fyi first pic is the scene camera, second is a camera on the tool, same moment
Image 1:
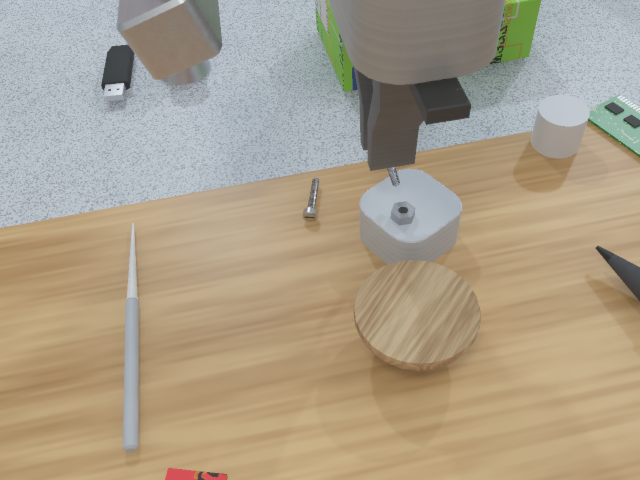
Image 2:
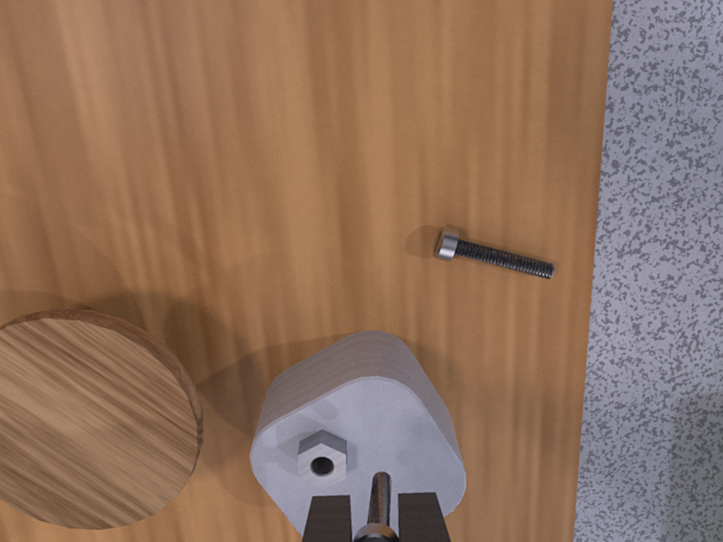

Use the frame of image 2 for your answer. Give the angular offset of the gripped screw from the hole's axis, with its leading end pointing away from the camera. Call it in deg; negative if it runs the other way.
14

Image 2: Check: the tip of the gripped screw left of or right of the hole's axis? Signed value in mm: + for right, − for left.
12

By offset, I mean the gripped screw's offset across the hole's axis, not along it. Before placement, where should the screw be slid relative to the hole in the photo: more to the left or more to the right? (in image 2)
It should be slid more to the left.

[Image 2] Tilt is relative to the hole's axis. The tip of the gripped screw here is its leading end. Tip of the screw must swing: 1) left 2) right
1

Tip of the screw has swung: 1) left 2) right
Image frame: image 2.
2

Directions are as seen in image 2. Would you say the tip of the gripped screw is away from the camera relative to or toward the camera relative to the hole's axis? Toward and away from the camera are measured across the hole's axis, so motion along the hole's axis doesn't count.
toward

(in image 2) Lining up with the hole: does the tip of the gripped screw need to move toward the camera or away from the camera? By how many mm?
away, 1 mm
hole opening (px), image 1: [403, 209]
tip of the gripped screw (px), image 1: [396, 183]
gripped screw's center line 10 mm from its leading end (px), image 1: [391, 170]
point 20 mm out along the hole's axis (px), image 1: [405, 179]
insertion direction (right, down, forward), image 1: [0.05, 0.65, 0.76]
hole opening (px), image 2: [322, 466]
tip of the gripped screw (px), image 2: [382, 480]
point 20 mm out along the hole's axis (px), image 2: [315, 539]
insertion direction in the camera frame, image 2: [0.00, -0.33, 0.95]
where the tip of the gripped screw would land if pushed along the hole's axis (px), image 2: [381, 463]
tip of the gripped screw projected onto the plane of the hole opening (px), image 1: [395, 191]

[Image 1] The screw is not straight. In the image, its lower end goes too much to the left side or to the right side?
right

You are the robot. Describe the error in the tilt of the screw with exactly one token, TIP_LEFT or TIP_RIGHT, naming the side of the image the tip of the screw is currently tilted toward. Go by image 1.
TIP_RIGHT
